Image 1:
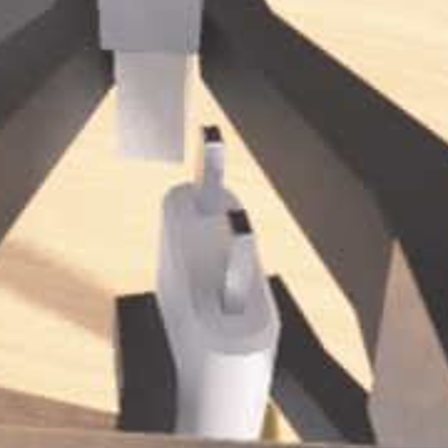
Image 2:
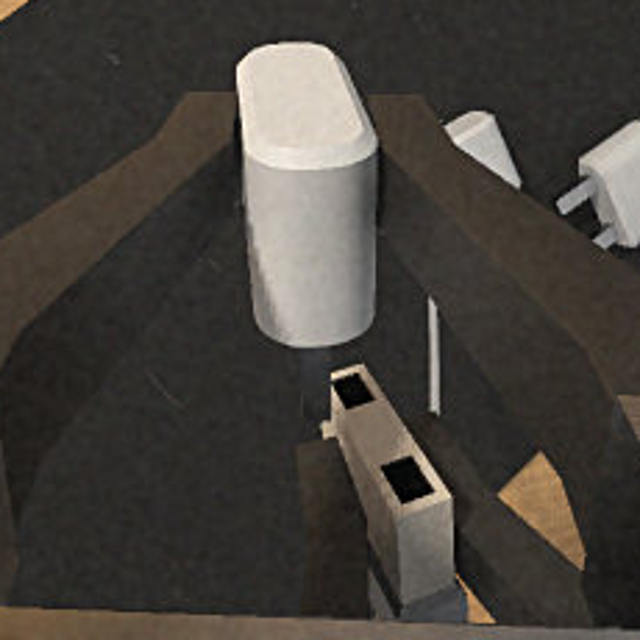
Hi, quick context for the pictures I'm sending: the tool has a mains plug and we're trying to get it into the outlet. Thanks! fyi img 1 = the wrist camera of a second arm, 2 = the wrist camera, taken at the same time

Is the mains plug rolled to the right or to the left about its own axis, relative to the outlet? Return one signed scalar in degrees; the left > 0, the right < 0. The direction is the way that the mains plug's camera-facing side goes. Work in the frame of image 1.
-14
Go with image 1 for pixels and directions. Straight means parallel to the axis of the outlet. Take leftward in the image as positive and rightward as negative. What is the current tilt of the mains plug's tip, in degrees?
-3°
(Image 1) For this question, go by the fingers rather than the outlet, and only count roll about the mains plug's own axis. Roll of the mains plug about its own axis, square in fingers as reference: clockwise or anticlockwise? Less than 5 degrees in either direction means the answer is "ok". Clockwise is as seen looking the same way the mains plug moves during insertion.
anticlockwise
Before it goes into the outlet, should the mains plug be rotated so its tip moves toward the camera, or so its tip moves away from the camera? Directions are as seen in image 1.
It should be rotated so its tip moves toward the camera.
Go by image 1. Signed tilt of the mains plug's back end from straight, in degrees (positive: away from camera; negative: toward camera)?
-4°
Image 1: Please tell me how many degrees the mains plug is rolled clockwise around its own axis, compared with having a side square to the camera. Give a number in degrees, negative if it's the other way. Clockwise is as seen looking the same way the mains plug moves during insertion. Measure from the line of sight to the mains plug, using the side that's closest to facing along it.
17
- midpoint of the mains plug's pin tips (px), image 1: x=225, y=174
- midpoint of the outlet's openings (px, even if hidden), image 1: x=162, y=86
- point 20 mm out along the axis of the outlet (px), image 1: x=161, y=176
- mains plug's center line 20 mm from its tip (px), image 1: x=215, y=257
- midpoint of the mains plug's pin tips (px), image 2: x=305, y=357
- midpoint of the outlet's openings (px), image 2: x=377, y=431
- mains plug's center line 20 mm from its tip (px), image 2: x=303, y=254
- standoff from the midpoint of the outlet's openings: 19.0 mm
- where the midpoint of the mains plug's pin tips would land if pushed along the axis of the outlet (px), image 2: x=315, y=448
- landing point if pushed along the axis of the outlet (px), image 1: x=230, y=88
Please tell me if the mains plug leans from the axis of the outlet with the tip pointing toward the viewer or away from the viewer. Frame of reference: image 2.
away
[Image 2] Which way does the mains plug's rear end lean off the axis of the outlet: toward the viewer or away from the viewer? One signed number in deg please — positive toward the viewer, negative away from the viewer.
3
